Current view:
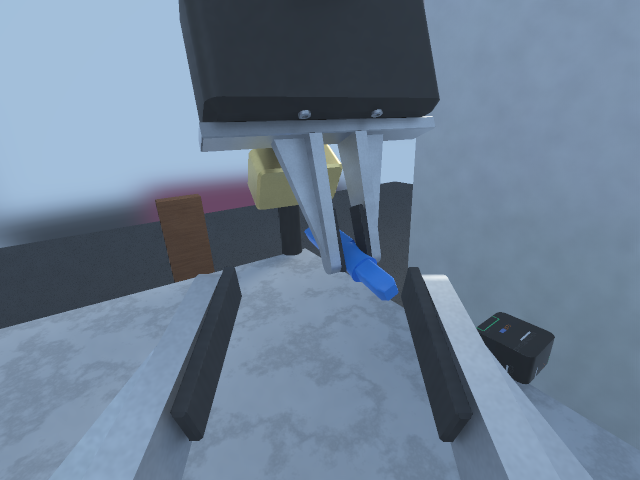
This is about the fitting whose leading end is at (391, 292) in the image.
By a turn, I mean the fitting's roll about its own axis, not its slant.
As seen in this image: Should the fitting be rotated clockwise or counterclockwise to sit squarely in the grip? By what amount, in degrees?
27° clockwise
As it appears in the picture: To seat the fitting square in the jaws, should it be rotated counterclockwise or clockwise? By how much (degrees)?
27° clockwise
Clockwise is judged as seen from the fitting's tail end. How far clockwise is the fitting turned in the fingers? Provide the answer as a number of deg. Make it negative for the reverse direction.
+27
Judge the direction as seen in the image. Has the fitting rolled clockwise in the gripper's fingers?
no
